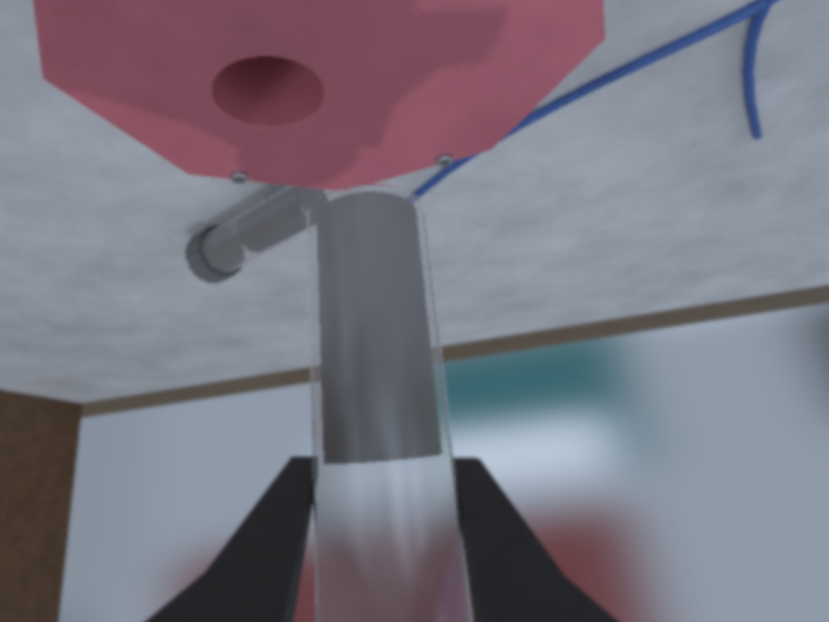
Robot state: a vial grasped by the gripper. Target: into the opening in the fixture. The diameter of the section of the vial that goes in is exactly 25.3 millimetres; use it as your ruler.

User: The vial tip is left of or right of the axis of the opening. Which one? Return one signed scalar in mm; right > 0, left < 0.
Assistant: 20.2
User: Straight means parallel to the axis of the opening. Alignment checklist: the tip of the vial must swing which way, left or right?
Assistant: left
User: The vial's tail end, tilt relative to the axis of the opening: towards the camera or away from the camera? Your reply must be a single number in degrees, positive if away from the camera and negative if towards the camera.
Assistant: 1
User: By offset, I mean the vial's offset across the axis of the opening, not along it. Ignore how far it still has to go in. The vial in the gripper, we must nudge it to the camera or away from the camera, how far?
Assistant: Away from the camera, 2.8 mm.
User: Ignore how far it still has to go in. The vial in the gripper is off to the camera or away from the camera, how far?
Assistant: To the camera, 2.8 mm.
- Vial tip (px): [366, 208]
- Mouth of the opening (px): [269, 93]
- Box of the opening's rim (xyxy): [211, 56, 324, 125]
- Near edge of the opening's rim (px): [262, 56]
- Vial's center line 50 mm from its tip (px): [383, 457]
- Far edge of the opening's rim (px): [274, 125]
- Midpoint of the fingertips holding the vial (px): [385, 464]
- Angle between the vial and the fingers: 52°
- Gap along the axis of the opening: 33.9 mm
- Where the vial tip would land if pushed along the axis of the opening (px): [353, 83]
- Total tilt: 2°
